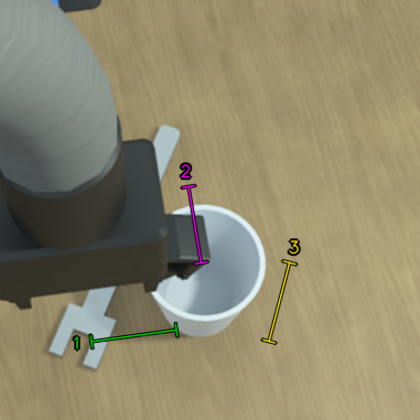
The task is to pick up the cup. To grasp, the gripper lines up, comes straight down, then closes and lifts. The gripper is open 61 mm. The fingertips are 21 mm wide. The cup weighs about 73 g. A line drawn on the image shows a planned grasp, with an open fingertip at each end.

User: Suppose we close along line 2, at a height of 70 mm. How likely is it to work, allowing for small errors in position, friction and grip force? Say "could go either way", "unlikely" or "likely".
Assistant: likely
